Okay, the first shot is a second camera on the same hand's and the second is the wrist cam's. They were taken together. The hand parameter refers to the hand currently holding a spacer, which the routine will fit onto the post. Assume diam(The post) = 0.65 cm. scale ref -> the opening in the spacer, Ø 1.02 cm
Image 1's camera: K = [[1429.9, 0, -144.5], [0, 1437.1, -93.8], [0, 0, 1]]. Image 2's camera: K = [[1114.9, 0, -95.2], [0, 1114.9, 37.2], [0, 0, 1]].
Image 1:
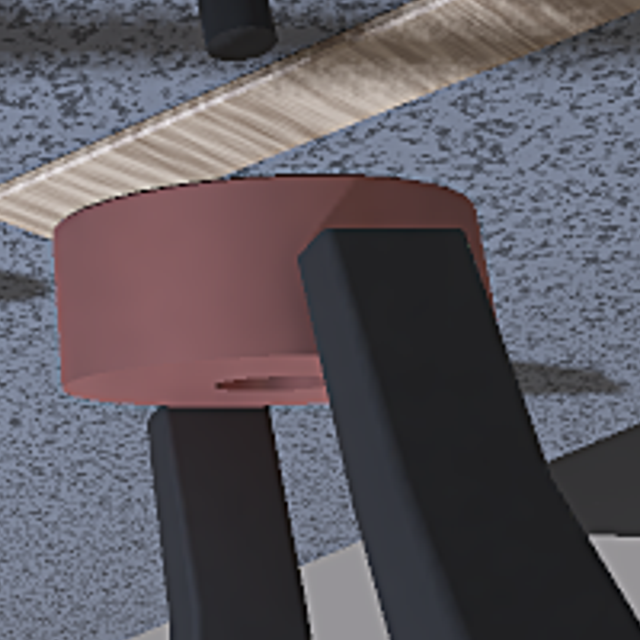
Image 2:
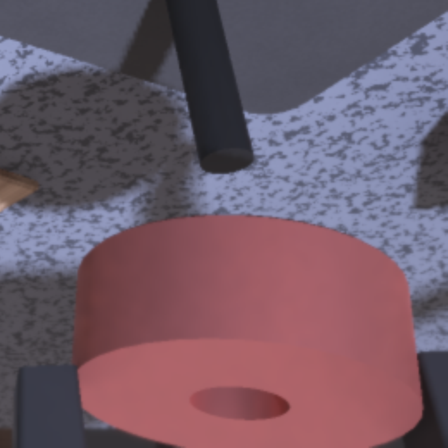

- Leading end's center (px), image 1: [256, 224]
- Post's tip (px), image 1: [241, 44]
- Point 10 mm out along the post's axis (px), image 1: [263, 143]
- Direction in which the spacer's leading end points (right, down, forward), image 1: [-0.01, -0.91, 0.42]
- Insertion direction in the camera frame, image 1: [-0.03, -0.82, 0.58]
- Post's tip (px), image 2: [227, 161]
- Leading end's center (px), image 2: [236, 286]
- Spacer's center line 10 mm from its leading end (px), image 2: [238, 374]
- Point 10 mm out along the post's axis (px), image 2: [244, 237]
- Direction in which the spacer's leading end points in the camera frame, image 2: [0.15, -0.81, 0.57]
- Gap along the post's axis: 16.5 mm
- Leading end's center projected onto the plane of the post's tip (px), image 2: [208, 158]
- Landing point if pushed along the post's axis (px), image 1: [222, 57]

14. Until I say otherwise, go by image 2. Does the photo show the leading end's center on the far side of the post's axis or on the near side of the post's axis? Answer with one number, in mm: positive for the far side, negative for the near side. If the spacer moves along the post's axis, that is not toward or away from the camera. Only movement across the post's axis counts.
-1.7

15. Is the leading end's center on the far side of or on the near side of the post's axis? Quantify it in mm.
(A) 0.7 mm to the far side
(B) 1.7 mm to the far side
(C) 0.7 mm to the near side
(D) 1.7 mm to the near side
D

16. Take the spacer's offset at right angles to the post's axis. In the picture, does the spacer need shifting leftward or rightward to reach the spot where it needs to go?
It needs shifting rightward.

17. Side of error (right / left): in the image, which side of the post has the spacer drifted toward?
Left

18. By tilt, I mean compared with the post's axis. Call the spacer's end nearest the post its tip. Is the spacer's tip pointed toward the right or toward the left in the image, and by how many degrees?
Toward the right, 10°

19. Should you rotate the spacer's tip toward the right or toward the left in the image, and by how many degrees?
Toward the left, 10°

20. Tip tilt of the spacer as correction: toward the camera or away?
As correction, the tip should be tilted 4° toward the camera.

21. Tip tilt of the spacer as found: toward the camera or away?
As found, the tip is tilted 4° away from the camera.

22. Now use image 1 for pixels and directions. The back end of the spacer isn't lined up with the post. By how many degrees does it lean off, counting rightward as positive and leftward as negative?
-4°
